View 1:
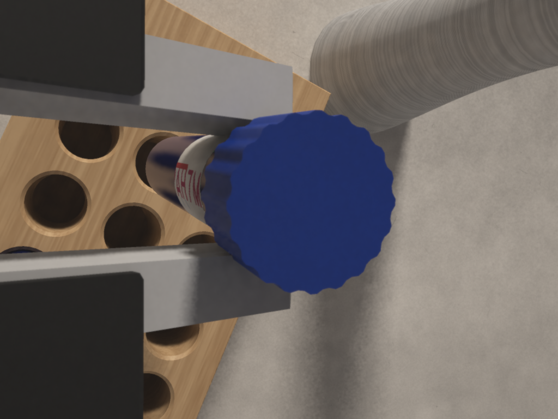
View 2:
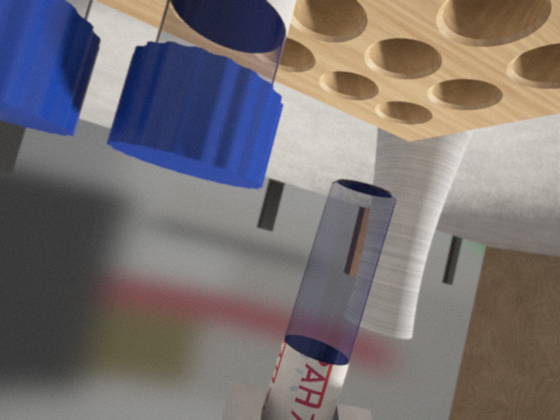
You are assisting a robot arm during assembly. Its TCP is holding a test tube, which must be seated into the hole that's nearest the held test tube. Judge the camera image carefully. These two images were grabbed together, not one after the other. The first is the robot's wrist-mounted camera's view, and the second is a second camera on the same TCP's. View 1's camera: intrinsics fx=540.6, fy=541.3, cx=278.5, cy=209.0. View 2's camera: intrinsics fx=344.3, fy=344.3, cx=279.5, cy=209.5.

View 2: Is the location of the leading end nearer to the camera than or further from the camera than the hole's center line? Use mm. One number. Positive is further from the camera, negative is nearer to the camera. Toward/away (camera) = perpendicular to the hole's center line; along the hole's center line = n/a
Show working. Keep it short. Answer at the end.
Leading end at (364, 188), hole at (401, 60)
Gap along the axis ≈ 38.8 mm
Pushed straight in, it lands at (396, 54)
Its miss has a component of 5.4 px nearer to the camera
Scale that way ≈ 1.98 px/mm
Offset = 5.4 / 1.98 = 2.7 mm
Answer: -2.7
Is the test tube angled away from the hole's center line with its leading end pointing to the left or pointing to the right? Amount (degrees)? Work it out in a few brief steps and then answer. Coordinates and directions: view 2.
Leading end at (364, 188)
50 mm back along its center line: (310, 368)
If it were straight, that would be at (320, 371)
The difference has a component of 10.6 px to the left
At about 3.9 px/mm, that's 10.6 / 3.9 = 2.7 mm
Its tail end leans asin(2.7 / 50) = 3° that way, so its leading end points to the right
Answer: right, 3°
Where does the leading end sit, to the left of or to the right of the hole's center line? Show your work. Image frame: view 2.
Leading end at (364, 188), hole at (401, 60)
Gap along the axis ≈ 38.8 mm
Pushed straight in, it lands at (396, 54)
Its miss has a component of 6.4 px to the left
Scale that way ≈ 3.66 px/mm
Offset = 6.4 / 3.66 = 1.7 mm
Answer: left
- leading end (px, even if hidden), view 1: (178, 169)
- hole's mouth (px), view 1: (164, 163)
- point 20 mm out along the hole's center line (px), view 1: (174, 162)
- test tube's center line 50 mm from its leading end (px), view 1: (226, 181)
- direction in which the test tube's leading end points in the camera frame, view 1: [-0.36, -0.12, 0.93]
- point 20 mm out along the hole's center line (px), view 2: (385, 127)
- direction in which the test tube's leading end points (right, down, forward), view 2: [0.30, -0.95, 0.06]
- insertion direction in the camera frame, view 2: [0.25, -0.97, 0.06]
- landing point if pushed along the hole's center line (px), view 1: (157, 170)
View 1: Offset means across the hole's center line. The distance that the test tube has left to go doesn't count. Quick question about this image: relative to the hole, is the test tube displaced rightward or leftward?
It's displaced leftward.
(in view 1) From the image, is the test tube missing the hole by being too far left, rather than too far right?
Yes
